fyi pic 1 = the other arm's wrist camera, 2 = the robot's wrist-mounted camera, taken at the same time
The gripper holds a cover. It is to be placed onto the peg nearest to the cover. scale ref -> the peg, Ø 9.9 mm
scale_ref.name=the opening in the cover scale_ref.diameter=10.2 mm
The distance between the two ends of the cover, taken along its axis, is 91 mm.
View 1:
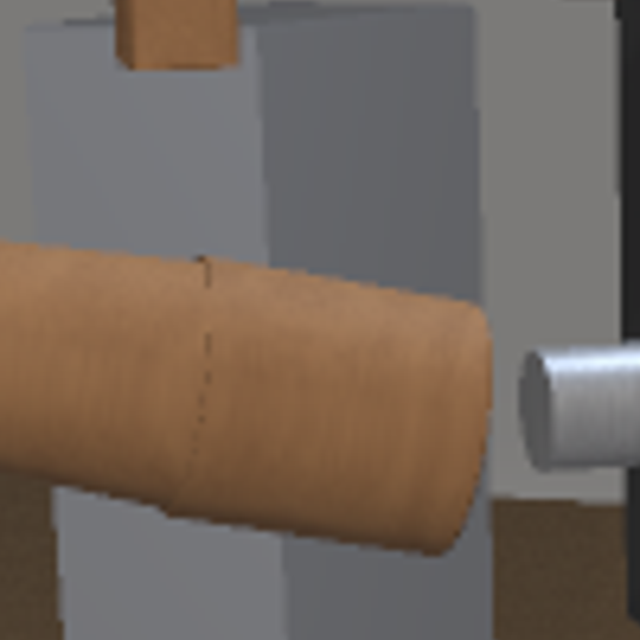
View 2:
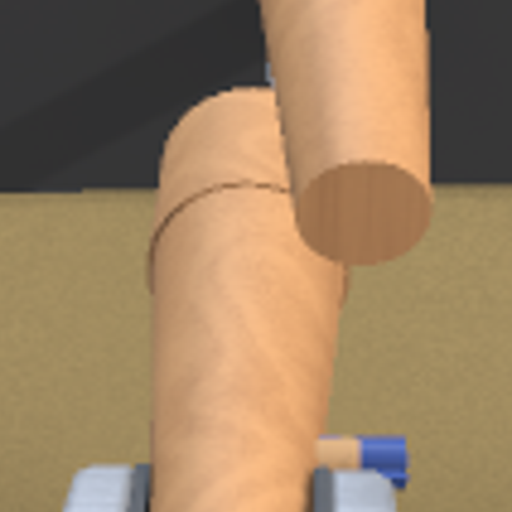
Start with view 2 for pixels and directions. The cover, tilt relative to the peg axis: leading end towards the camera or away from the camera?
away
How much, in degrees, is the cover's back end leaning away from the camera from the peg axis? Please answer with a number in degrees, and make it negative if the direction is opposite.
-12
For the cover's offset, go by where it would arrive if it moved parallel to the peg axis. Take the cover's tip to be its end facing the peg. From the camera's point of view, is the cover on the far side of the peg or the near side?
The far side
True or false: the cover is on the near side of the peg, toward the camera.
False
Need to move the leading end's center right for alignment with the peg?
yes
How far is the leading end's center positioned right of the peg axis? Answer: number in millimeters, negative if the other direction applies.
-7.0
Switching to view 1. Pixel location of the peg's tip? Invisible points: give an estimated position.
(536, 410)
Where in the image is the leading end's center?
(456, 431)
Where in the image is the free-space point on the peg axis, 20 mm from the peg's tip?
(295, 426)
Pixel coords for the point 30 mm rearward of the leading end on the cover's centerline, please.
(94, 371)
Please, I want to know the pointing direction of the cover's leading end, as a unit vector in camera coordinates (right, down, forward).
[0.93, 0.11, 0.35]
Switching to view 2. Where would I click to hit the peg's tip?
(314, 127)
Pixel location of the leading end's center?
(255, 171)
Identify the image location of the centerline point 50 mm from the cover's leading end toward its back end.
(238, 419)
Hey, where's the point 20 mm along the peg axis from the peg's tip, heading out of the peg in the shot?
(323, 243)
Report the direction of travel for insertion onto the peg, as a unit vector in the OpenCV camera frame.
[-0.01, -0.64, 0.77]
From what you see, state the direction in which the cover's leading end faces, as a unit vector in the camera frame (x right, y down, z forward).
[0.05, -0.46, 0.89]
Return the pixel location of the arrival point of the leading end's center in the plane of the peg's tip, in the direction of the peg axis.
(254, 145)
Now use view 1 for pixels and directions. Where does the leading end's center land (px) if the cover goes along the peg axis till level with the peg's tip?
(512, 427)
